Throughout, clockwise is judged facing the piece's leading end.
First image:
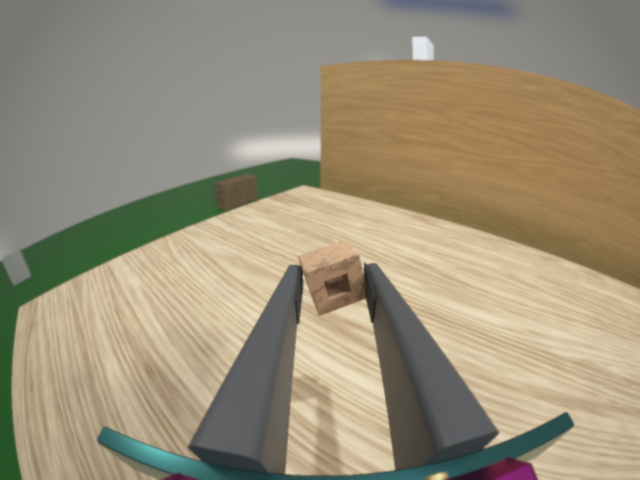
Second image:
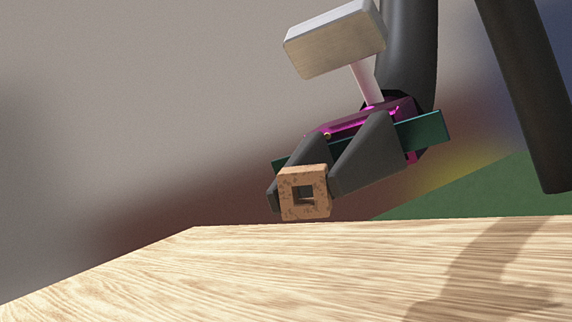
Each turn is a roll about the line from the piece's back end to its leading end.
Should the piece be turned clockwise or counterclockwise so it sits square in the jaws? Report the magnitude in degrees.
counterclockwise, 13.3°
